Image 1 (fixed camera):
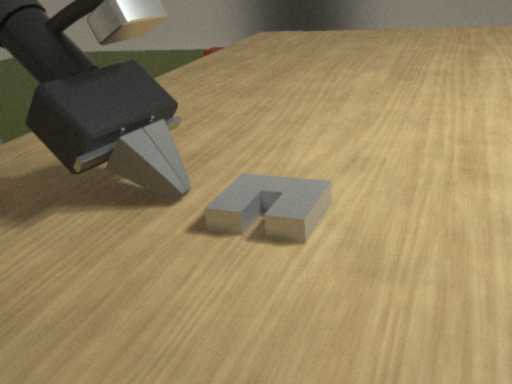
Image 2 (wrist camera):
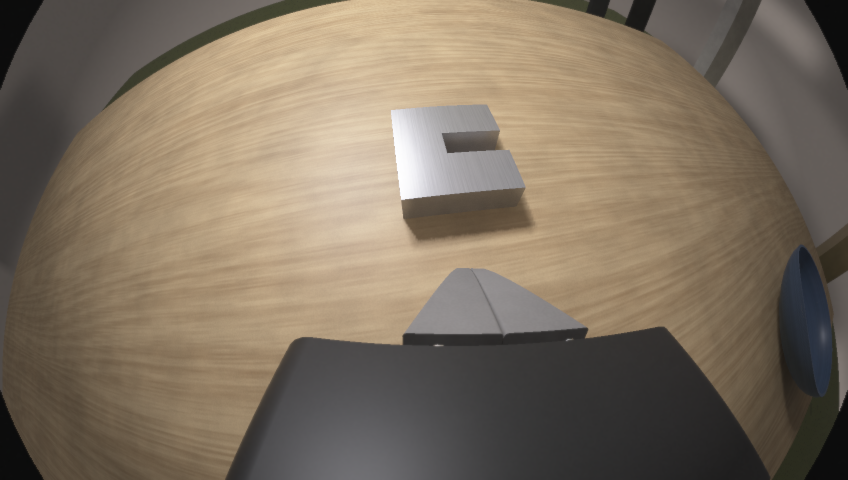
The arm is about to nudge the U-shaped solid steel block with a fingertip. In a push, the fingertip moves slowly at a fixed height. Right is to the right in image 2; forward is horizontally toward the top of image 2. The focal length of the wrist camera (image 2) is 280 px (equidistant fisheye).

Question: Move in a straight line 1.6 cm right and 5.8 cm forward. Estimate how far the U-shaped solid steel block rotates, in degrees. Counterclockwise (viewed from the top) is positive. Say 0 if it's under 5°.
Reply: 14

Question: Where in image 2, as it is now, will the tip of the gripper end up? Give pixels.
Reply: [488, 181]
